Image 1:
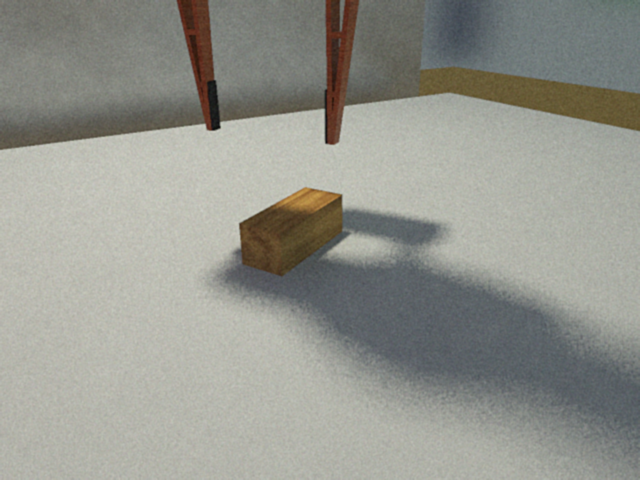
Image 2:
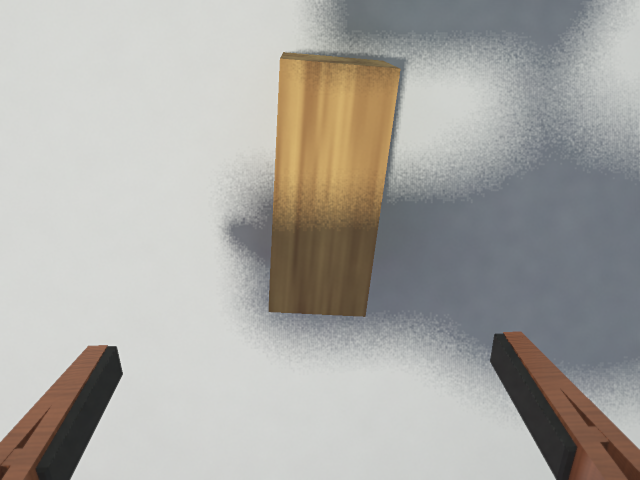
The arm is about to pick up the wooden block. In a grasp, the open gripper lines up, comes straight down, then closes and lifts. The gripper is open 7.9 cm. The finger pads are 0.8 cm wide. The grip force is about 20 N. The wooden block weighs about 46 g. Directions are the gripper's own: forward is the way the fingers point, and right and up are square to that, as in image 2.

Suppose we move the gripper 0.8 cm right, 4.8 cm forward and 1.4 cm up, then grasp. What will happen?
The fingers miss it, and close on air.
